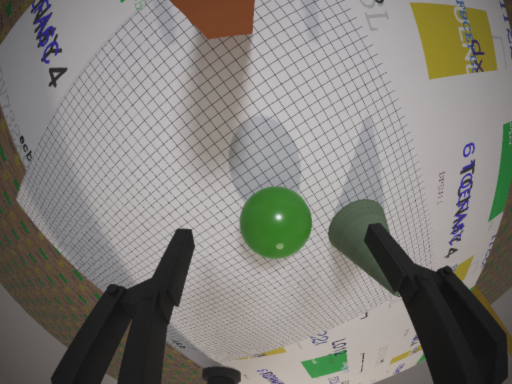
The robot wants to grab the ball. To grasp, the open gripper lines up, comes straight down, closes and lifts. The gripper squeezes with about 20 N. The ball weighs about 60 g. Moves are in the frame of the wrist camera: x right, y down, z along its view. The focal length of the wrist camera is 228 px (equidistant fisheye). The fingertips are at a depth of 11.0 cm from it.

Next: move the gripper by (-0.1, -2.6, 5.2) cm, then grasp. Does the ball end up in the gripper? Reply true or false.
false

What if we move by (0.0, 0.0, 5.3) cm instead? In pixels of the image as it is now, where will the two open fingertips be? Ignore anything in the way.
(213, 223) and (333, 220)

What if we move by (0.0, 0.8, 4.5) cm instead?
(211, 237) and (337, 233)

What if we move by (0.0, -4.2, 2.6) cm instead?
(204, 160) and (347, 160)

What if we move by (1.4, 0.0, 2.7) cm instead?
(228, 229) and (365, 224)

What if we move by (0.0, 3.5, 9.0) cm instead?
(221, 256) and (319, 253)

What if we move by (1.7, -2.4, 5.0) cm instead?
(236, 190) and (356, 189)

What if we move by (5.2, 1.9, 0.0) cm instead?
(298, 273) and (430, 255)

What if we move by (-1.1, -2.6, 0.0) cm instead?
(173, 185) and (349, 183)
